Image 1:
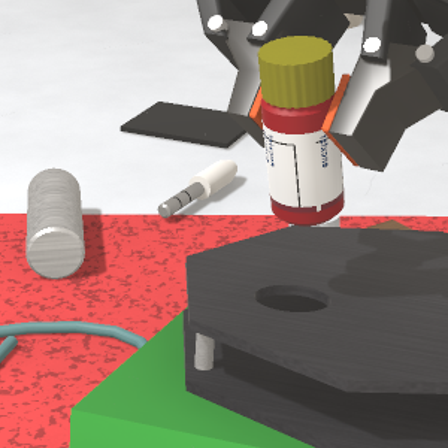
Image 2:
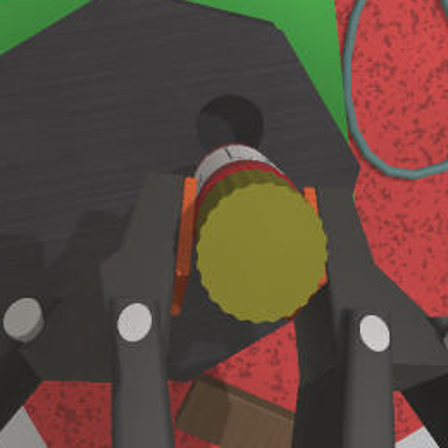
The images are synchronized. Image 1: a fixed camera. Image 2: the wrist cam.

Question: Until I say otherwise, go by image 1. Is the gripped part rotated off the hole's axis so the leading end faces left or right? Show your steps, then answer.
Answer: Leading end at (308, 210)
30 mm back along its center line: (300, 114)
If it were straight, that would be at (316, 105)
The difference has a component of 15.6 px left
At about 3.7 px/mm, that's 15.6 / 3.7 = 4.2 mm
Its tail end leans asin(4.2 / 30) = 8° that way, so its leading end points right
So: right
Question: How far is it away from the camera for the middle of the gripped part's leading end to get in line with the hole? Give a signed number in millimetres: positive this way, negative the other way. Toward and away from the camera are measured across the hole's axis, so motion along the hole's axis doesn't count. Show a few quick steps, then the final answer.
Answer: Image 1: leading end at (308, 210), hole at (292, 298)
Image 2: leading end at (232, 183), hole at (230, 128)
Let g be the gap along the axis, d the offset away from image 1's camera, and s the offset to the right in image 1
s ≈ 2.5 mm
In image 1 it looks 24.5 mm out along the axis: 0.94 g + 0.34 d = 24.5
In image 2 it looks 13.6 mm out along the axis: 0.38 g + 0.9 d + 0.23 s = 13.6
Solving: g = 24.6 mm, d = 4.1 mm
So: -4.1
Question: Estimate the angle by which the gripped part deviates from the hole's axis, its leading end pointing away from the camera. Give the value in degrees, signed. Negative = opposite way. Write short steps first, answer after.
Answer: If it were straight, the gripped part would be seen about 74° from end-on
It's seen about 59° from end-on
Its tail end leans 74 - 59 = 15° toward the camera, so its leading end points away from the camera
So: 15
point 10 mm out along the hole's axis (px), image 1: (295, 264)
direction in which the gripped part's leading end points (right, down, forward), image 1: [0.08, 0.87, 0.48]
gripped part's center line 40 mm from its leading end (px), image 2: (254, 232)
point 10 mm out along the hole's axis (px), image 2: (232, 141)
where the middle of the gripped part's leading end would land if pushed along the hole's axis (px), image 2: (227, 143)
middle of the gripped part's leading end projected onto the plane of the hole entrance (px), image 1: (301, 293)
